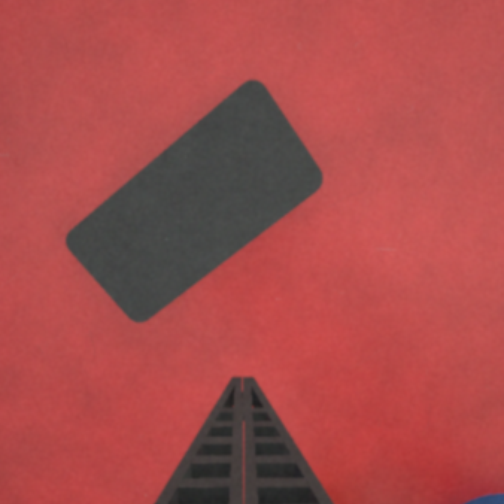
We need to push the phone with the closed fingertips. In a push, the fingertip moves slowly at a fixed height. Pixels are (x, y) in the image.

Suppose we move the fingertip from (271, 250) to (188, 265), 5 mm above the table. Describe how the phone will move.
It slides, and turns clockwise by about 10° (seen from above).
